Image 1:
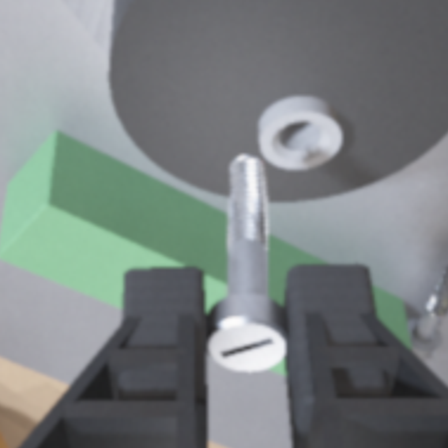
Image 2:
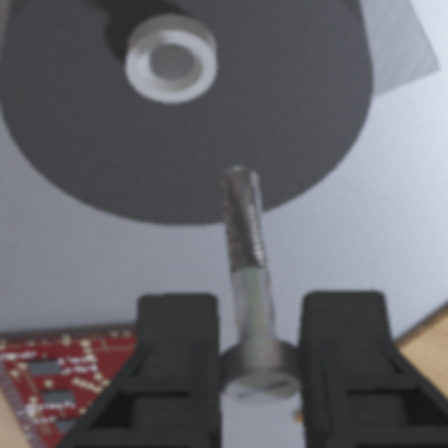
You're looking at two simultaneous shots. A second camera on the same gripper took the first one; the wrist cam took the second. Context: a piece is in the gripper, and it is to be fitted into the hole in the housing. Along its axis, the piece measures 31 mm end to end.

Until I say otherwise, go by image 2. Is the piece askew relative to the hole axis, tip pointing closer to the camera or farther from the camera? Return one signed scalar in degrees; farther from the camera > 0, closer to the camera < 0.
-5.5
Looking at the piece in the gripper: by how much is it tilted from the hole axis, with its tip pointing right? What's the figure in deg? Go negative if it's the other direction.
-3.3
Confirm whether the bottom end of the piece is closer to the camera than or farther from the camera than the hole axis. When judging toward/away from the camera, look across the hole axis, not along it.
Farther
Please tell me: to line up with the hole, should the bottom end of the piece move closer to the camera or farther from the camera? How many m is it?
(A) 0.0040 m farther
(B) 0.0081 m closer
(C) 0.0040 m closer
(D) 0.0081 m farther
B
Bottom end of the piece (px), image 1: [248, 168]
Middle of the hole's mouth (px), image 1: [300, 141]
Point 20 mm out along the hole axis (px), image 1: [313, 244]
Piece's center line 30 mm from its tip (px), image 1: [246, 341]
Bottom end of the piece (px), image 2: [238, 177]
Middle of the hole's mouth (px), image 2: [171, 67]
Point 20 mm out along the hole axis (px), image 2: [169, 173]
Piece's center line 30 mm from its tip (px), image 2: [262, 382]
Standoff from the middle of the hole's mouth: 0.0130 m
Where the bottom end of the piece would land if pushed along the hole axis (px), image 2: [235, 111]
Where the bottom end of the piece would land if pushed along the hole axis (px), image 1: [243, 103]
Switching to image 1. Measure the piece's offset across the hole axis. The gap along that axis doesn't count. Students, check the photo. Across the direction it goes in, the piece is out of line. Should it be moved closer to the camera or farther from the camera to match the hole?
Farther
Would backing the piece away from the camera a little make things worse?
No
